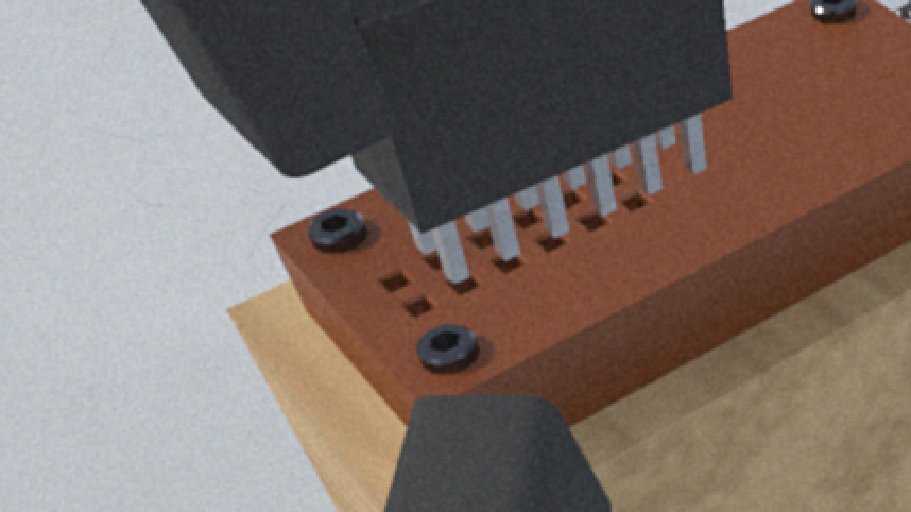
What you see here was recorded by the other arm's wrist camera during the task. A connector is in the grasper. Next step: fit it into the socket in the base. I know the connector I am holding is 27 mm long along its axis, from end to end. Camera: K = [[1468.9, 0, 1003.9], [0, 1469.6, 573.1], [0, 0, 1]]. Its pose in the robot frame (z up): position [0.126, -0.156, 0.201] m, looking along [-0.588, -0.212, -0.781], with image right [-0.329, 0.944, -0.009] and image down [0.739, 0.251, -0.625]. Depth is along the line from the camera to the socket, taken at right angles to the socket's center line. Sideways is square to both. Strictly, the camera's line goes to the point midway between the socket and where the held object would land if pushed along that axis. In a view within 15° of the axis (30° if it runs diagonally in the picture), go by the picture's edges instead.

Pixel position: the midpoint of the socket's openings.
(518, 239)
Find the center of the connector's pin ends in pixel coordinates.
(566, 205)
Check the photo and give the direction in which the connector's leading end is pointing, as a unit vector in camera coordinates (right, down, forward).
[-0.06, 0.62, 0.78]
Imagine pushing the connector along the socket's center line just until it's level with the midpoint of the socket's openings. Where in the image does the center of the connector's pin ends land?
(597, 310)
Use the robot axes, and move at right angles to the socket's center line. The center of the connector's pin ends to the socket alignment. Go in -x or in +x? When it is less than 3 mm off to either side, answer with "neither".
-x
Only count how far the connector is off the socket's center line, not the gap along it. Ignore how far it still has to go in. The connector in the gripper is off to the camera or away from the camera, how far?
To the camera, 14.2 mm.
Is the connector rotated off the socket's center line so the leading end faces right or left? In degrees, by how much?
Left, 4°
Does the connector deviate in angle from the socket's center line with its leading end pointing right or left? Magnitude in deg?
Left, 4°
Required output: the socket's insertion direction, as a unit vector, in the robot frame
[0.00, 0.00, -1.00]
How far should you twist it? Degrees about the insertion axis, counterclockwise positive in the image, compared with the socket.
-2
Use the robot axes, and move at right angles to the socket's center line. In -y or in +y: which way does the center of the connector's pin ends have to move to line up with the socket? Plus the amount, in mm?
-y, 13.3 mm
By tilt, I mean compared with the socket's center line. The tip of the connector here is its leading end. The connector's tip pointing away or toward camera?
away
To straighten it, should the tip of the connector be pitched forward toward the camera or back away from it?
The tip should be pitched forward toward the camera.
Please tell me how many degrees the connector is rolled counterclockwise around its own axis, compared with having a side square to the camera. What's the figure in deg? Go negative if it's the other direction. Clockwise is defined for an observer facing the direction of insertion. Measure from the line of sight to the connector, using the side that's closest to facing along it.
+25
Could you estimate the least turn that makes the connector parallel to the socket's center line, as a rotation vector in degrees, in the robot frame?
[4, 1, 0]
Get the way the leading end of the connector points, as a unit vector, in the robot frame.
[0.02, -0.07, -1.00]
